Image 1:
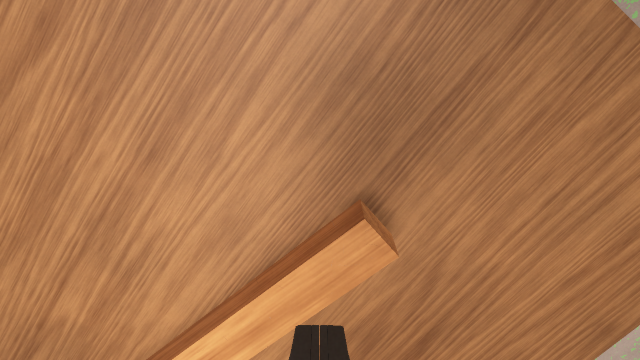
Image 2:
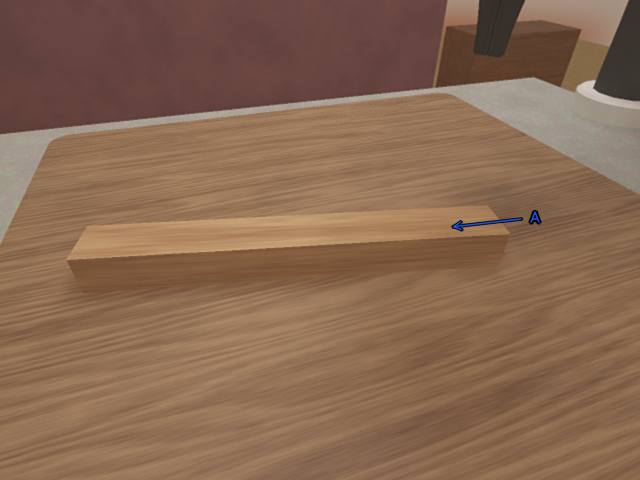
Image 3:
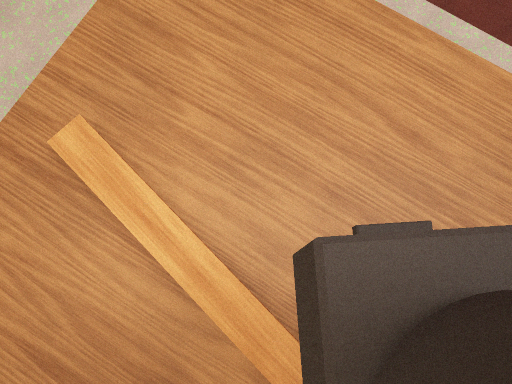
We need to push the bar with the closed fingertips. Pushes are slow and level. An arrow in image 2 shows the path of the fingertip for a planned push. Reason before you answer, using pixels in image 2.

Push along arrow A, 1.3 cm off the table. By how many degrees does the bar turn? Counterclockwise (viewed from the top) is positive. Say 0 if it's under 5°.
Center of mass: (297, 246)
Path: (521, 218) to (453, 226)
The line of the push goes through the center of mass.
That leaves almost no lever to turn it.
Answer: 0
